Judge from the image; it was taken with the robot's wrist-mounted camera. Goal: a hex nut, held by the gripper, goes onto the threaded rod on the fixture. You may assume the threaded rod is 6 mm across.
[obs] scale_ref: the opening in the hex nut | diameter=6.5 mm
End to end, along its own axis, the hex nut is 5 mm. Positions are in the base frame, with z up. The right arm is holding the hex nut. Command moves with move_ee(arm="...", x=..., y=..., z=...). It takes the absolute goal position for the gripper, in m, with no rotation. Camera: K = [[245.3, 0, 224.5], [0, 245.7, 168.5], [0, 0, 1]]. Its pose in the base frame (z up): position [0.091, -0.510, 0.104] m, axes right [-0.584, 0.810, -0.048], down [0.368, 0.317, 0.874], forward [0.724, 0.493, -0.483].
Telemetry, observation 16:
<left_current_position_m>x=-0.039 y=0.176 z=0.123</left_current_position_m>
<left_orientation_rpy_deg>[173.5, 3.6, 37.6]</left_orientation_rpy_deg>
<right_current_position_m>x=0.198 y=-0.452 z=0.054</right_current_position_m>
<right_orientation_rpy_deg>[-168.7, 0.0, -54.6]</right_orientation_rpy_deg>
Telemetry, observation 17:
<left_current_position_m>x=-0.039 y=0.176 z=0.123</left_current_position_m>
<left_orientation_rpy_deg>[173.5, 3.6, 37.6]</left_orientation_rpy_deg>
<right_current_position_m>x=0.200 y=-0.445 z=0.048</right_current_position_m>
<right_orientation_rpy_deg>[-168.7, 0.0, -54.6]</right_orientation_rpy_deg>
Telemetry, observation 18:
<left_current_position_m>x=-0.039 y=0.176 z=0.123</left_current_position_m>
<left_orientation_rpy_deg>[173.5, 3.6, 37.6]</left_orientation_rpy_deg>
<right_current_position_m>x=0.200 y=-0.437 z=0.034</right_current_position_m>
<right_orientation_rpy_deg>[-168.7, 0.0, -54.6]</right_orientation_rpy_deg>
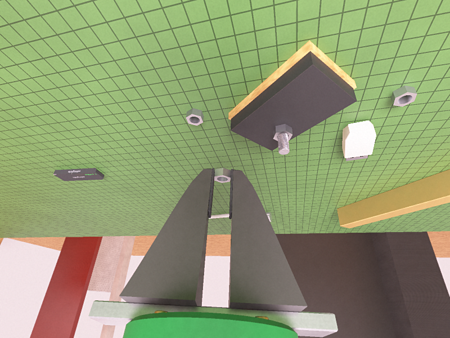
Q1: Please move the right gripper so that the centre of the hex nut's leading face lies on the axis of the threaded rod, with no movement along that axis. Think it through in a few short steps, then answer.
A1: Now at x=0.200 y=-0.437 z=0.034
Move by x=-0.034 y=0.017 z=0.000
x: 0.200 - 0.034 = 0.166
y: -0.437 + 0.017 = -0.420
z: 0.034 + 0.000 = 0.034
So: move_ee(arm="right", x=0.166, y=-0.420, z=0.034)
